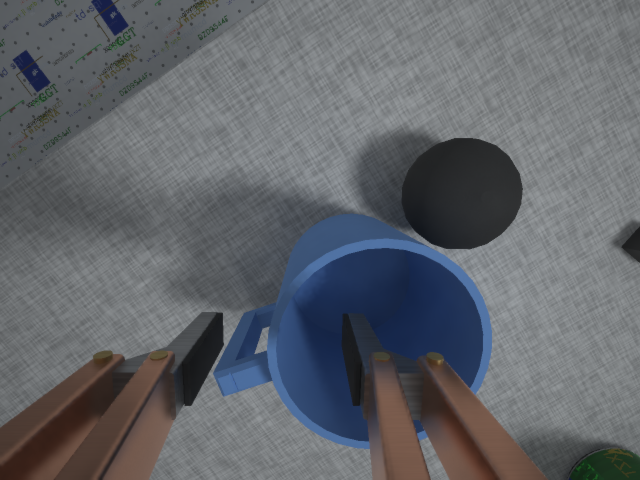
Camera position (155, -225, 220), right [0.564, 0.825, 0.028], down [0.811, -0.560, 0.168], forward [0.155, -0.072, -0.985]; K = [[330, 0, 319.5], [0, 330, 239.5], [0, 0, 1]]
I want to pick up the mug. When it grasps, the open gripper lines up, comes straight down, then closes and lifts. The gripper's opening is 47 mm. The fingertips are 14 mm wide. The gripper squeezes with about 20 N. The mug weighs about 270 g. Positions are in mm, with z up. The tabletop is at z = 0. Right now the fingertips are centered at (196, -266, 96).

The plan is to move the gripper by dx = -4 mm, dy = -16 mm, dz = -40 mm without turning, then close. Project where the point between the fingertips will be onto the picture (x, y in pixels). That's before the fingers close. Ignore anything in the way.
(258, 306)

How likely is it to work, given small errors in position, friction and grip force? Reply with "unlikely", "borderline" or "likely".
likely
